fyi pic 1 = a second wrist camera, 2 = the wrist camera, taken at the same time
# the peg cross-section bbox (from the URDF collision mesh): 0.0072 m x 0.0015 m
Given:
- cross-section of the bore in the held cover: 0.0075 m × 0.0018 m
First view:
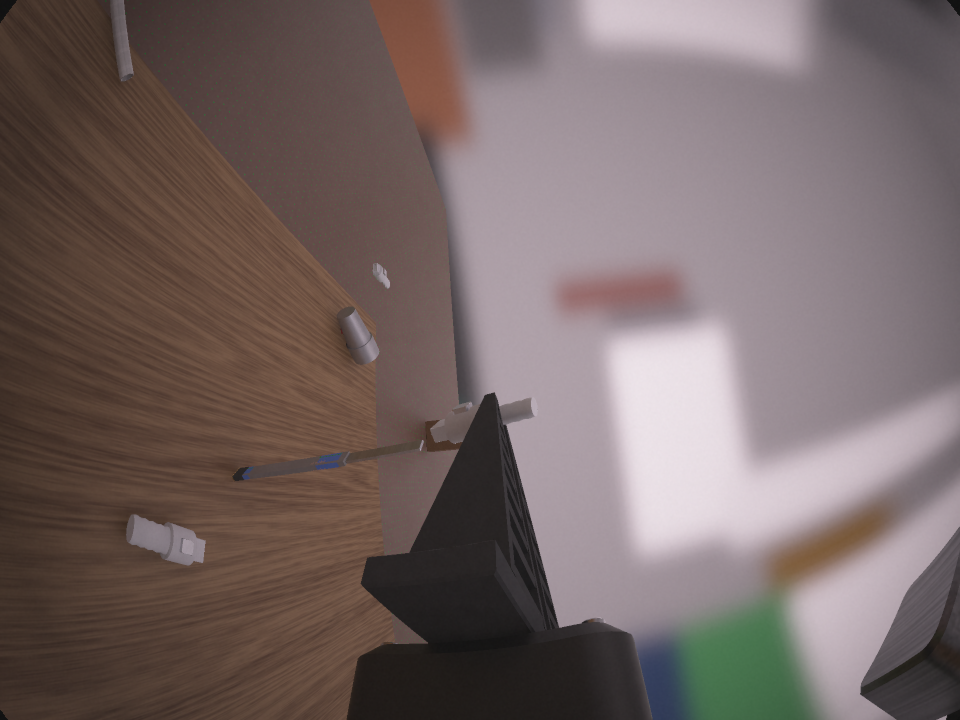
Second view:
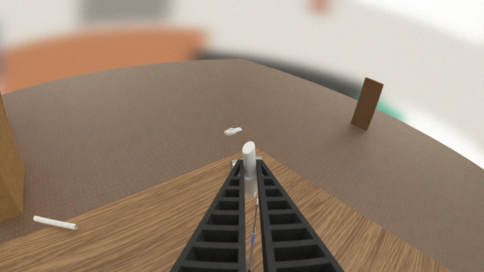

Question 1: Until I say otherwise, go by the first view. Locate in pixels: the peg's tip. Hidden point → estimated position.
(422, 445)
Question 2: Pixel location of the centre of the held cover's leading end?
(437, 431)
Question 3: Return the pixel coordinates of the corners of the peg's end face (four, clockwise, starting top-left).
(423, 439), (424, 441), (421, 450), (420, 448)
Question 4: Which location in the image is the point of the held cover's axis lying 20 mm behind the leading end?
(476, 421)
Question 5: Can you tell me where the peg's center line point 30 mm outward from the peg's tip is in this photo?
(484, 432)
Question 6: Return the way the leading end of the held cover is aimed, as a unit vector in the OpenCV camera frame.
[-0.91, 0.28, 0.31]
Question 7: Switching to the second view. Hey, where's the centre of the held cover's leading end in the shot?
(252, 191)
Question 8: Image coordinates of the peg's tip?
(257, 201)
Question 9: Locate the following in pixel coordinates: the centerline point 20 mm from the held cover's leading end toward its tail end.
(251, 174)
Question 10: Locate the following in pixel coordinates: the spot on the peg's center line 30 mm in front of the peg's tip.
(259, 173)
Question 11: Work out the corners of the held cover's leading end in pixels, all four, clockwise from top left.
(250, 185), (258, 186), (254, 198), (246, 196)
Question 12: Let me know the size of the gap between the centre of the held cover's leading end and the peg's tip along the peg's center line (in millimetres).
9
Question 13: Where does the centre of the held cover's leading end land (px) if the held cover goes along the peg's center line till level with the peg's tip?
(252, 198)
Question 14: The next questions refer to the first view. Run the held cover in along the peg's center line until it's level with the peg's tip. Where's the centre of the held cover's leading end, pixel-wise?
(419, 434)
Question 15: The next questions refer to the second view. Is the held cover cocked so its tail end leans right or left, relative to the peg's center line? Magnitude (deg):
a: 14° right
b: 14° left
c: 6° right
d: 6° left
d
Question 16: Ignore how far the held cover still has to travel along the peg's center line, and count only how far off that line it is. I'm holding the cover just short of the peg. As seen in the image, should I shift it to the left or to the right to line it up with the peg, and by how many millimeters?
To the right, 4 mm
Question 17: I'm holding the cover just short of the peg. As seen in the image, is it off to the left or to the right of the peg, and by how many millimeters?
To the left, 4 mm
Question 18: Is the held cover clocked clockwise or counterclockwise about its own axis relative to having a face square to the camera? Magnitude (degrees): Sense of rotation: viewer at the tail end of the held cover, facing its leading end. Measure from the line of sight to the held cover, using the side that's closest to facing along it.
21° clockwise
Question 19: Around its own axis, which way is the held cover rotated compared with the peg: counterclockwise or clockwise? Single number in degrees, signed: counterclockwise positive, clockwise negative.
-14
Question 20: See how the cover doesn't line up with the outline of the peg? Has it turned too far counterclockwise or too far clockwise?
clockwise
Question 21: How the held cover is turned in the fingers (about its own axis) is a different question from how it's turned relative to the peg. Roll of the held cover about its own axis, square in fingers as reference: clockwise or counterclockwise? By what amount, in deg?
19° clockwise
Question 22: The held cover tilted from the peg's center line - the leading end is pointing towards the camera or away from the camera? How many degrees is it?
8° away
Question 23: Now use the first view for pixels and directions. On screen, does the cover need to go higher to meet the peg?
No
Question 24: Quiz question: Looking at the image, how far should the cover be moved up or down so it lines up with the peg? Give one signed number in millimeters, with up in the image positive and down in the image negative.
-5 mm
